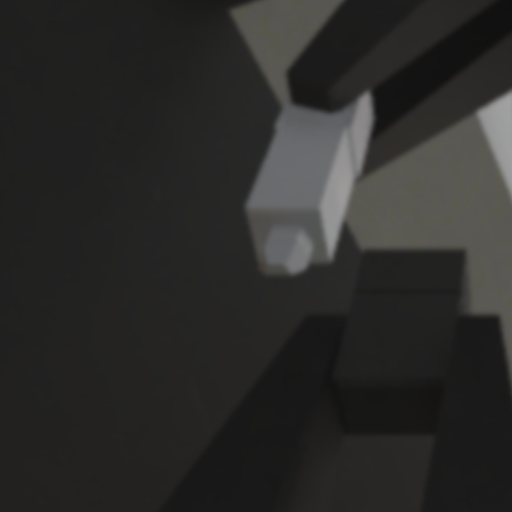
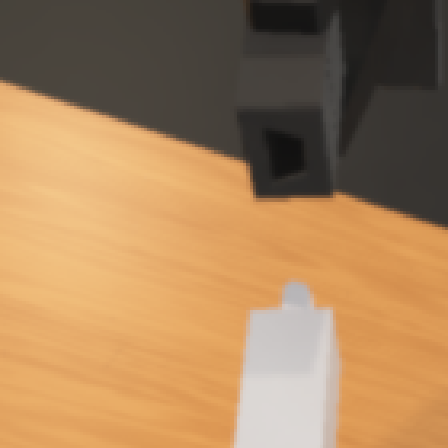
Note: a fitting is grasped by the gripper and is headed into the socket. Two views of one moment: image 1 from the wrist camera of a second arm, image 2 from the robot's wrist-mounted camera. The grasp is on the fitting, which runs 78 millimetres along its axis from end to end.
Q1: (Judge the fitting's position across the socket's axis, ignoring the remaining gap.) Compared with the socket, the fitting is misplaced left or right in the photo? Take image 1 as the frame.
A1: Left
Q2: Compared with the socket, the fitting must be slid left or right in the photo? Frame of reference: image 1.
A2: Right
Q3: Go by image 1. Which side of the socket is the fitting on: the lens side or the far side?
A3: the far side
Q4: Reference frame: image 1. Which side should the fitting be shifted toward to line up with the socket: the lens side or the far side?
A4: the lens side
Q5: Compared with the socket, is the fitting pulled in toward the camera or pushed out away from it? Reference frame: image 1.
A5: Pushed out
